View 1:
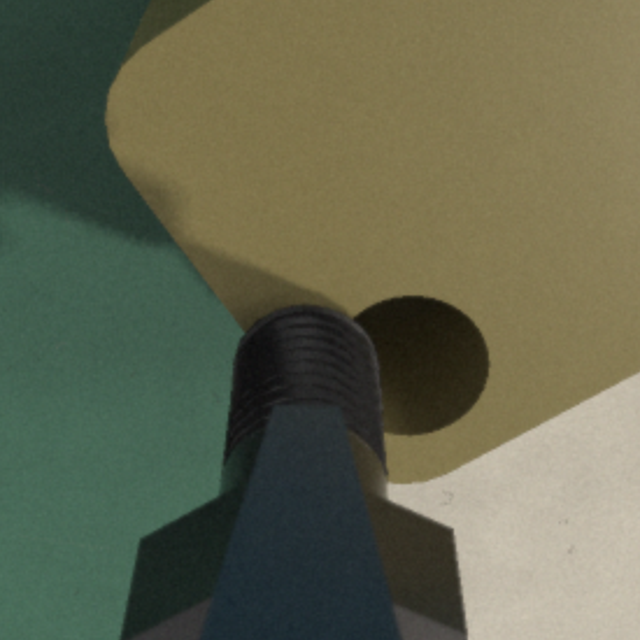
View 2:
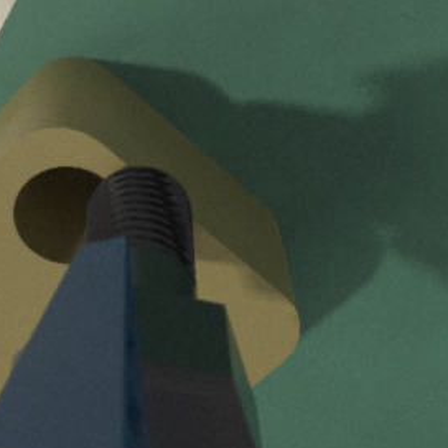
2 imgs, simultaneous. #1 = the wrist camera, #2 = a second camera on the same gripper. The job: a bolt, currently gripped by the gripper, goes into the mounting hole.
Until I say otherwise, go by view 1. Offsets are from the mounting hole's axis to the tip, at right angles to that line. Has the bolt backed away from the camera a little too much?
No
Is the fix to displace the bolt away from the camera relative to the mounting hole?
Yes
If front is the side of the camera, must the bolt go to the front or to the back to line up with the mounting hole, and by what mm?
To the back, 1.7 mm.
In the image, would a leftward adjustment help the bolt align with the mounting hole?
No
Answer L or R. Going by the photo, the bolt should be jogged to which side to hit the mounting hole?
R
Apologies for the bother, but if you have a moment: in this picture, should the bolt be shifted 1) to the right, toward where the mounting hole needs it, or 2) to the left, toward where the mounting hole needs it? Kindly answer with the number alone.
1
